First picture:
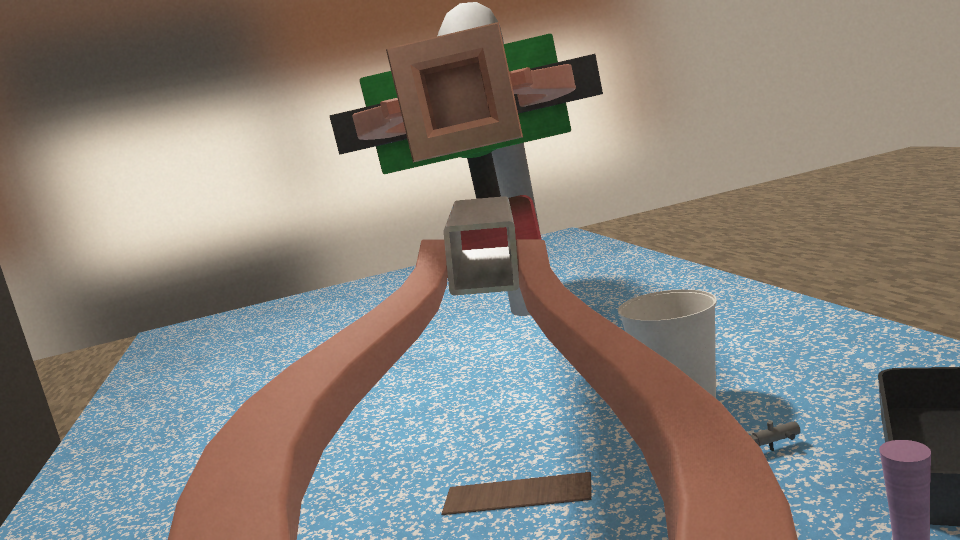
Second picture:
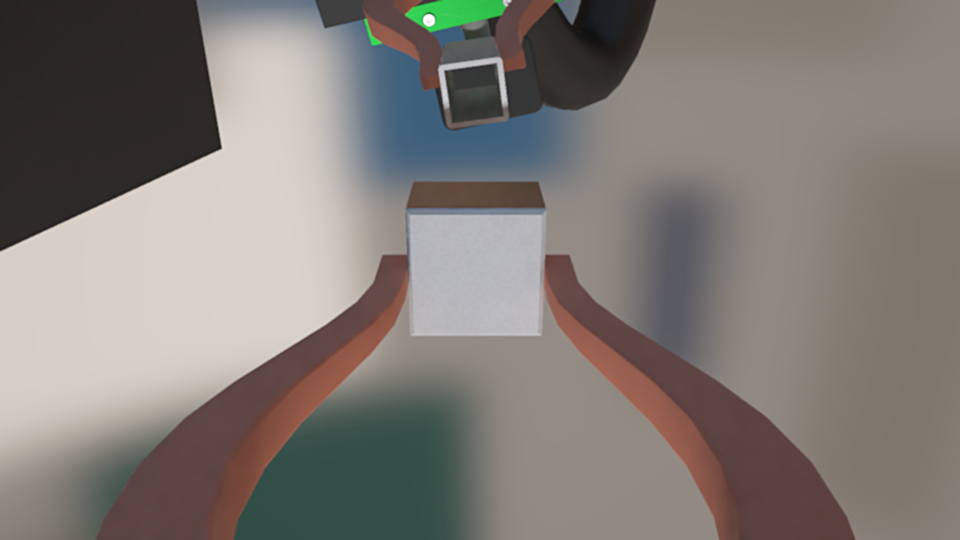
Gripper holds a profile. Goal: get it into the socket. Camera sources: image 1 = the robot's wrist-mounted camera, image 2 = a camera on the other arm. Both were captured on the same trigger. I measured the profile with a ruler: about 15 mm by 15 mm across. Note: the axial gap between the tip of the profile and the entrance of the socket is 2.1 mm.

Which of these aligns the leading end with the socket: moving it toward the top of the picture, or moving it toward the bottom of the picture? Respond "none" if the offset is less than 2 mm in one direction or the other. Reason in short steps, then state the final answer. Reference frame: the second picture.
Leading end at (474, 93), socket at (476, 239)
Gap along the axis ≈ 2.1 mm
Pushed straight in, it lands at (474, 95)
Its miss has a component of 144.6 px toward the top of the picture
Scale that way ≈ 4.02 px/mm
Offset = 144.6 / 4.02 = 36.0 mm
=> Down
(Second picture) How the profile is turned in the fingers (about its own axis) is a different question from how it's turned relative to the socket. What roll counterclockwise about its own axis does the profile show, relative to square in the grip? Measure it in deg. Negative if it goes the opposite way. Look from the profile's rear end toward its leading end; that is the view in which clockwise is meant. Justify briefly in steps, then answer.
Across its leading end, its midline runs from (442, 97) to (505, 89)
Square in the fingers, that would run from (443, 100) to (505, 86)
So it's rolled about 5° counterclockwise
=> 5
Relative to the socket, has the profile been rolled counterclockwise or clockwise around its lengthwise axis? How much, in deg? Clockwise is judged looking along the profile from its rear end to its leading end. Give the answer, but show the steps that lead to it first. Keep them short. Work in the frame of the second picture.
Across its leading end, its midline runs from (442, 97) to (505, 89)
Matched to the socket, that would run from (442, 93) to (505, 93)
So it's rolled about 8° clockwise
=> Clockwise, 8 degrees
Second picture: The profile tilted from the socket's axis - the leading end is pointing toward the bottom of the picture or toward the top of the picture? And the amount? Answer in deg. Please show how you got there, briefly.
Leading end at (474, 93)
30 mm back along its center line: (473, 74)
If it were straight, that would be at (474, 76)
The difference has a component of 2.2 px toward the top of the picture
At about 3.75 px/mm, that's 2.2 / 3.75 = 0.6 mm
Its rear end leans asin(0.6 / 30) = 1° that way, so its leading end points toward the bottom of the picture
=> Down, 1 degree
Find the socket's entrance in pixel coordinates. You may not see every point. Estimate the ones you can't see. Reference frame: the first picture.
(455, 93)
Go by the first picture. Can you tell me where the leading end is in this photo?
(483, 225)
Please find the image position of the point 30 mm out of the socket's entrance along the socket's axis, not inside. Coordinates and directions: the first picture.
(450, 87)
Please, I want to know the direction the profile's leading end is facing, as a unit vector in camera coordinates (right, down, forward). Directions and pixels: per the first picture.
[0.01, -0.21, 0.98]
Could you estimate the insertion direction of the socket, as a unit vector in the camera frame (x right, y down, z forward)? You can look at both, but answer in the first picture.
[0.00, -0.19, 0.98]
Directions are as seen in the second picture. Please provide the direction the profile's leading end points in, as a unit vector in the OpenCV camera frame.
[0.02, 0.39, -0.92]
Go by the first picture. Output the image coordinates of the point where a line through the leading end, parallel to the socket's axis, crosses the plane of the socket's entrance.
(483, 224)
